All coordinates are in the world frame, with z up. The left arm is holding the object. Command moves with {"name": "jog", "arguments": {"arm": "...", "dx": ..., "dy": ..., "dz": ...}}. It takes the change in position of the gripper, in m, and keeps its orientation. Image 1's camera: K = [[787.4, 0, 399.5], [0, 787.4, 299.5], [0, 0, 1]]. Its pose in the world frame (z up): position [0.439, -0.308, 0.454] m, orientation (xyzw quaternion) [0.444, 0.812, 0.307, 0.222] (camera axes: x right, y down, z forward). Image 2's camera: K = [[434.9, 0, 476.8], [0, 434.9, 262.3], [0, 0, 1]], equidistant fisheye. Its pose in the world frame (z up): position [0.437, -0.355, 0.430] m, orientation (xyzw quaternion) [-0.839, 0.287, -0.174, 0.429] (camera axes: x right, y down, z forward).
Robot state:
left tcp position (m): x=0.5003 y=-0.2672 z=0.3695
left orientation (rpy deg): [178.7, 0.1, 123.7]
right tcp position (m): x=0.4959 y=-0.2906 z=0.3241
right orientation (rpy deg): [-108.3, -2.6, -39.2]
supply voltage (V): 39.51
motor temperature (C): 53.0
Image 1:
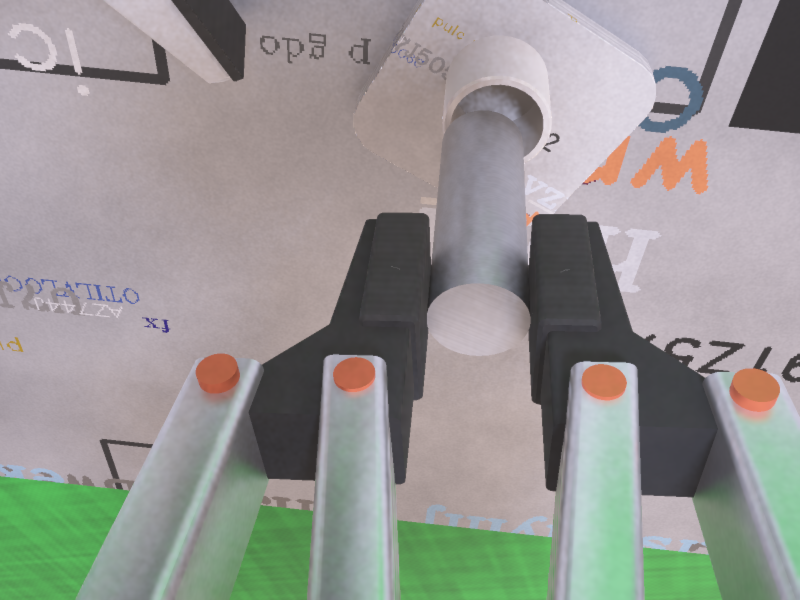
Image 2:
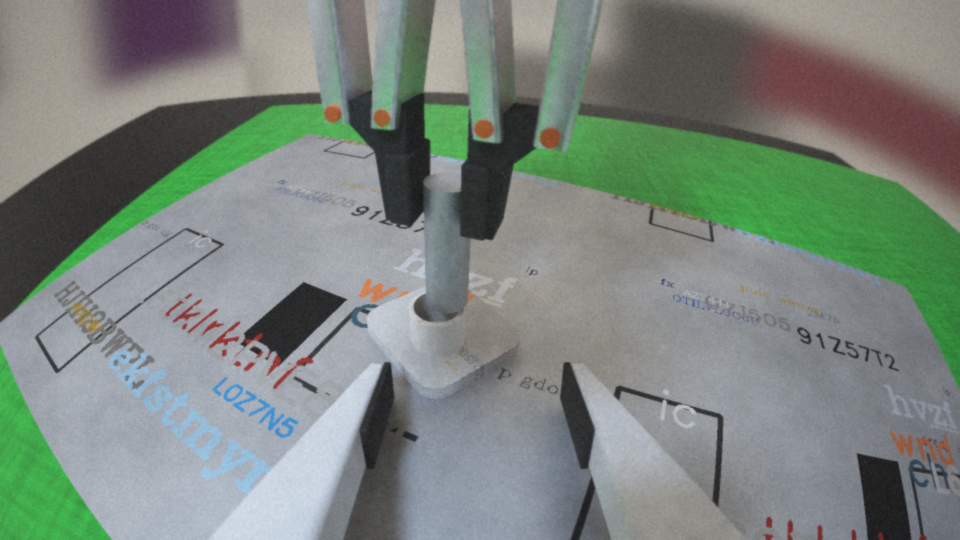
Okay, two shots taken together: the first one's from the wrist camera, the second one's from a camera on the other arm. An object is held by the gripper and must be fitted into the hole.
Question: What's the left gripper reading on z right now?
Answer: 0.3695 m
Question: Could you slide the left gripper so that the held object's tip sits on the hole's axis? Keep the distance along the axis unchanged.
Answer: {"name": "jog", "arguments": {"arm": "left", "dx": -0.0038, "dy": 0.0003, "dz": 0.0000}}
